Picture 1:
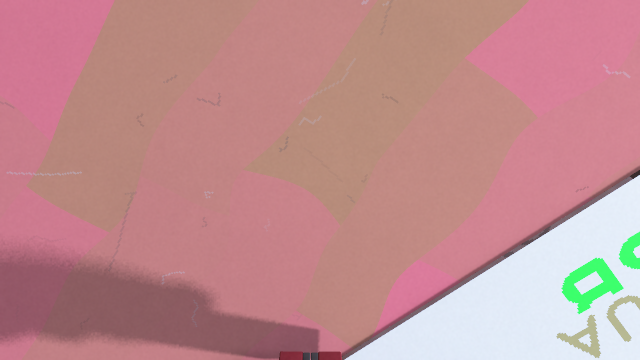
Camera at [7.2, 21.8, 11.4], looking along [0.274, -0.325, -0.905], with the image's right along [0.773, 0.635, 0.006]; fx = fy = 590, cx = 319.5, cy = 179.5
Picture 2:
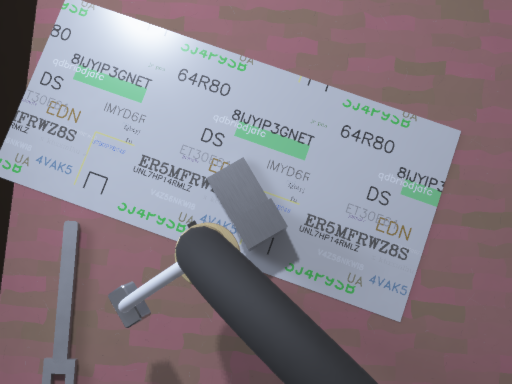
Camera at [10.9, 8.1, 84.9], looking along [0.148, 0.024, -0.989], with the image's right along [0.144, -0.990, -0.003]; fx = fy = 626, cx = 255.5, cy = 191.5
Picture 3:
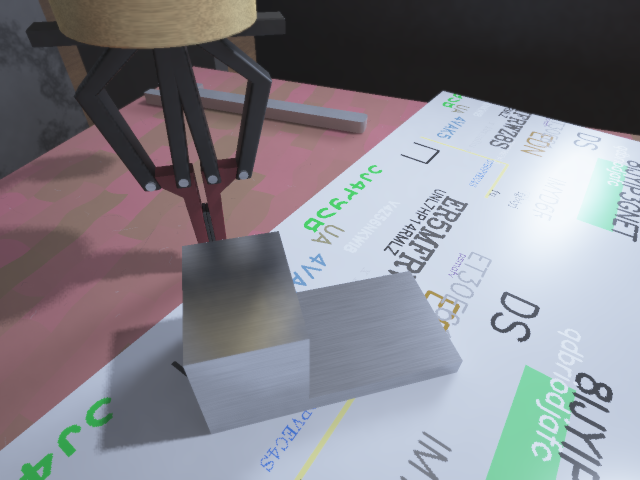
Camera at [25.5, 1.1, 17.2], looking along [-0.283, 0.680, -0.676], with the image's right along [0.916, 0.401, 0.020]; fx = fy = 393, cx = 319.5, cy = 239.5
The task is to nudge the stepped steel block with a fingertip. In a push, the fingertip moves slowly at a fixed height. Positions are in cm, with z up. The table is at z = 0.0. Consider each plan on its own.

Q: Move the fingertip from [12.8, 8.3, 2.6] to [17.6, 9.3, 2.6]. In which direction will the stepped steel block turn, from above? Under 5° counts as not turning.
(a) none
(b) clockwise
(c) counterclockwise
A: a

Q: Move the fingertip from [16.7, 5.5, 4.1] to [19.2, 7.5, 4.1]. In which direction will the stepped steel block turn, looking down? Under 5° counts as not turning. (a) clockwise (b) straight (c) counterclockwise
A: c
